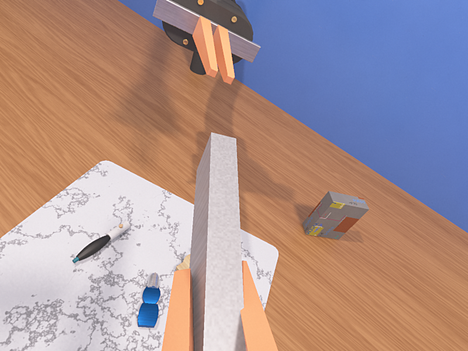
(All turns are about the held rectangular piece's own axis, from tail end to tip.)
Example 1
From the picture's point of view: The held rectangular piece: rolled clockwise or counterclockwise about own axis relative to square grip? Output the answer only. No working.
clockwise

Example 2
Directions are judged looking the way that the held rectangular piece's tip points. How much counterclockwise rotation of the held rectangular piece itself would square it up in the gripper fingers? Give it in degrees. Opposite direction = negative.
+20

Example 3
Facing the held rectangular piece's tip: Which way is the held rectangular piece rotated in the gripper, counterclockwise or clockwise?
counterclockwise

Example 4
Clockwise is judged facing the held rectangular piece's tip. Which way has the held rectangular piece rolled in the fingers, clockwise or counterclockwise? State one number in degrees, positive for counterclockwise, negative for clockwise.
+20
